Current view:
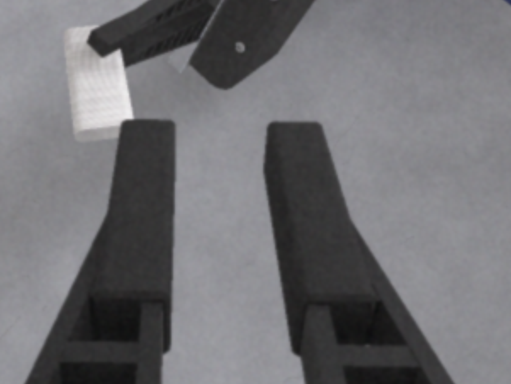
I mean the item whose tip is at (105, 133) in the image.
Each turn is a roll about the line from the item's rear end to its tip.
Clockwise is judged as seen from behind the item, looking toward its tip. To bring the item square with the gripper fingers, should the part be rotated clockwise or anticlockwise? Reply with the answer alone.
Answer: Anticlockwise

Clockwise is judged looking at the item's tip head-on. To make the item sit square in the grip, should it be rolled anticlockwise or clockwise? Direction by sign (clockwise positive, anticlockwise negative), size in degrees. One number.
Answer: 18

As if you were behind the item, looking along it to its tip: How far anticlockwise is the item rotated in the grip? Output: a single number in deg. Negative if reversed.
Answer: -18

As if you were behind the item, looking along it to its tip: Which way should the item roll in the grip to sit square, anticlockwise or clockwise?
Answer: Anticlockwise
